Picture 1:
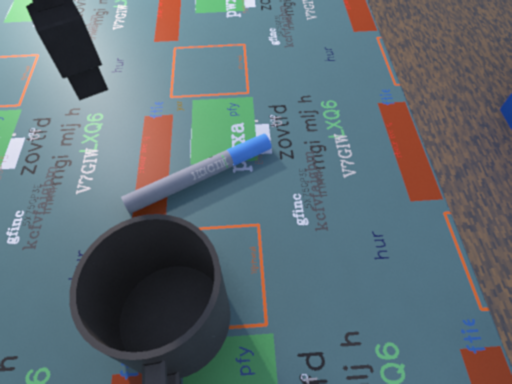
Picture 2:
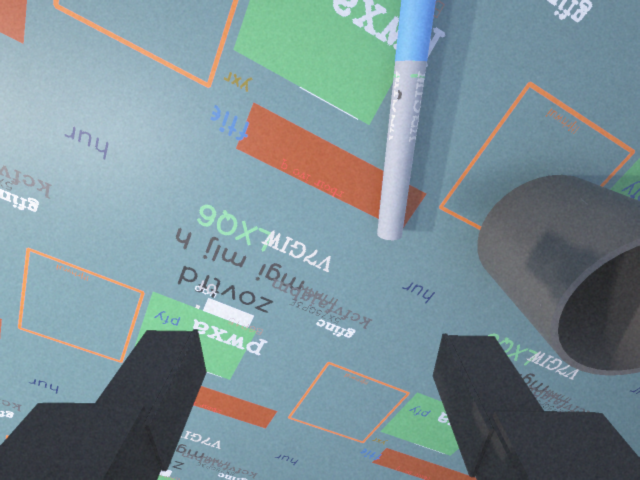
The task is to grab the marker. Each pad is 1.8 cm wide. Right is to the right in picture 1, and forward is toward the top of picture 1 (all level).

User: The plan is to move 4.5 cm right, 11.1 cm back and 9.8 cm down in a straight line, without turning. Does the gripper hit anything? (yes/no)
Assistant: yes
